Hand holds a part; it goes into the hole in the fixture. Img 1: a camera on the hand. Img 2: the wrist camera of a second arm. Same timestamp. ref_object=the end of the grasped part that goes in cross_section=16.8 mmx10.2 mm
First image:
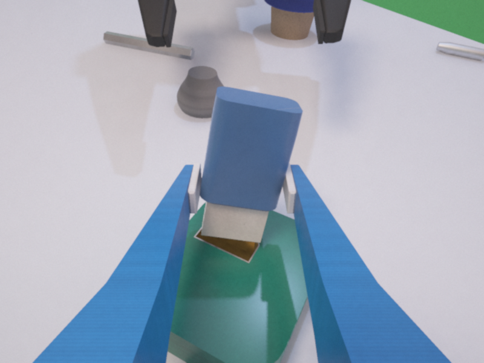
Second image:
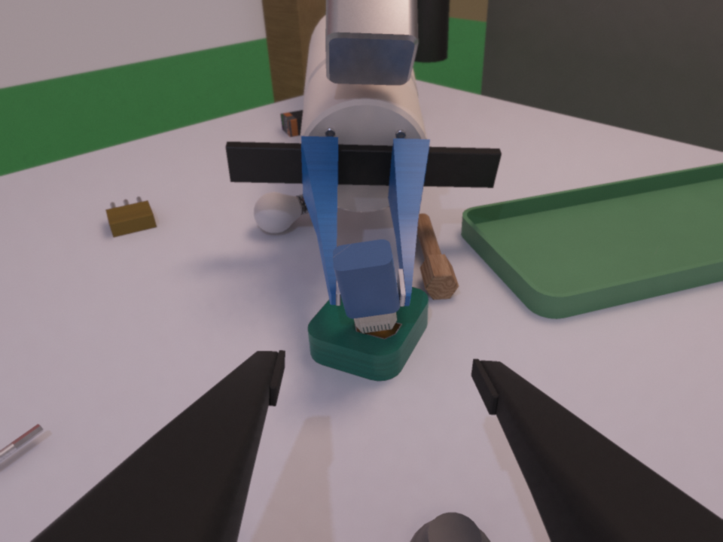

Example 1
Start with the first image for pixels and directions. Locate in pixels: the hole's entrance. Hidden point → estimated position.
(230, 236)

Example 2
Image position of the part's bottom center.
(230, 228)

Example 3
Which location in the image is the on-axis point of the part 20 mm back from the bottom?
(244, 168)

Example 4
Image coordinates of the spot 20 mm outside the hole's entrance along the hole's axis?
(234, 187)

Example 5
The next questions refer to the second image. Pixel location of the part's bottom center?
(376, 321)

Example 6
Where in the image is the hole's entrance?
(376, 326)

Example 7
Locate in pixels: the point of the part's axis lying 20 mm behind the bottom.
(369, 289)

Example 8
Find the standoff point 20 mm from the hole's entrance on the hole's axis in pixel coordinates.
(374, 286)

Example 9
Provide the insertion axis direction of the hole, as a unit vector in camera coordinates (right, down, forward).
[0.04, 0.84, 0.55]

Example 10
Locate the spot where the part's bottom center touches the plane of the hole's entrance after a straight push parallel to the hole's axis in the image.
(376, 327)

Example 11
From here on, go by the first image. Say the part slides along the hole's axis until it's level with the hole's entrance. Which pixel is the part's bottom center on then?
(230, 235)

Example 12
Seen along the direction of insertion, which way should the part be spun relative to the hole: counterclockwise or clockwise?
It should be spun clockwise.

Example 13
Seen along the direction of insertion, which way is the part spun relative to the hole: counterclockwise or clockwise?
It's spun counterclockwise.

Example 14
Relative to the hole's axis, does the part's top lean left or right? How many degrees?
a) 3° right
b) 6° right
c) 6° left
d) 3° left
b

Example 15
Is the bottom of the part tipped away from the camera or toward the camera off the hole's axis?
toward

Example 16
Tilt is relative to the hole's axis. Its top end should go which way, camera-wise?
Toward the camera.

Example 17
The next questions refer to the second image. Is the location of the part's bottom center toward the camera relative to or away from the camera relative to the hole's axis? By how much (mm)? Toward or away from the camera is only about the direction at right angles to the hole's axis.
toward, 0.2 mm
